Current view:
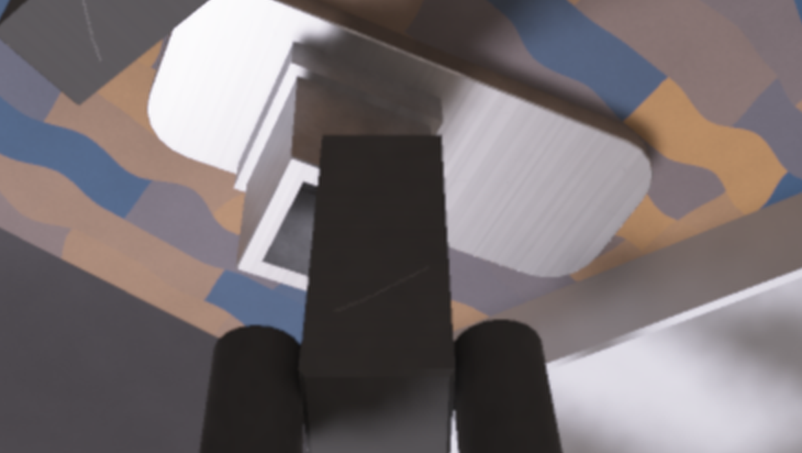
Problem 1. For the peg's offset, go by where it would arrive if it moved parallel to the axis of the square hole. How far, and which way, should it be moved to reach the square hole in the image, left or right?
9 mm left
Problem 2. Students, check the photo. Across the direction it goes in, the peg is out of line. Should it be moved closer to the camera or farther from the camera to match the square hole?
Farther
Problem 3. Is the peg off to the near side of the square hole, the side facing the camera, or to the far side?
near
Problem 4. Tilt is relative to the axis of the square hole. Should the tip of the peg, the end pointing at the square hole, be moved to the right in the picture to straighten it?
No
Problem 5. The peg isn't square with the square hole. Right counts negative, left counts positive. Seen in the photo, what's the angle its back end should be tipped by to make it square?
-2°
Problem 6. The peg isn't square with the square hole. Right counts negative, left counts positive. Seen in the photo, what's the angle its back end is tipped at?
2°
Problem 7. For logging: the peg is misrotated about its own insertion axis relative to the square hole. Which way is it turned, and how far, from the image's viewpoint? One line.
counterclockwise 26 degrees
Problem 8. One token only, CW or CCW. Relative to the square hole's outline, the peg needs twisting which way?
CW
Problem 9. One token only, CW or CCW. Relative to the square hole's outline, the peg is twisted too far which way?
CCW
